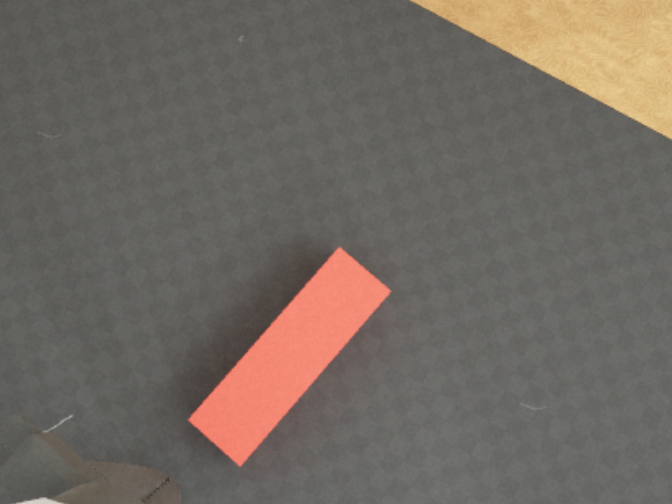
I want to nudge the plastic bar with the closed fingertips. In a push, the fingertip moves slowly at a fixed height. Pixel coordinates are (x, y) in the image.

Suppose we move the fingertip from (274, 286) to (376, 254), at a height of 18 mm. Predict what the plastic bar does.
It slides, and turns clockwise by about 15° (seen from above).
